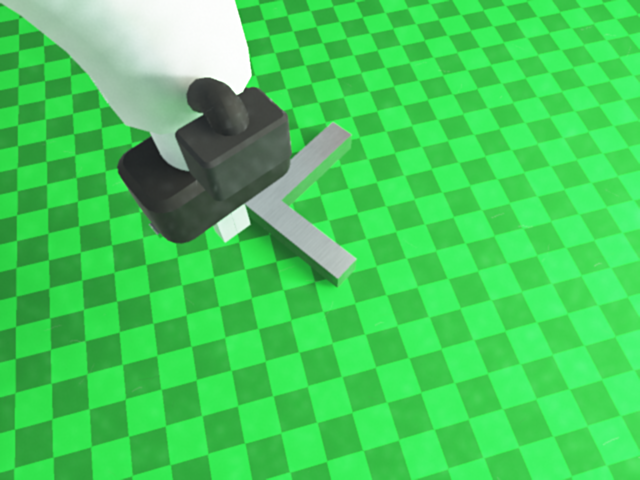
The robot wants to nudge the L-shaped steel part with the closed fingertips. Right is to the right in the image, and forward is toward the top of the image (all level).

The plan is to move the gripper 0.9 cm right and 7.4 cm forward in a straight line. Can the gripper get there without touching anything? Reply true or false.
true
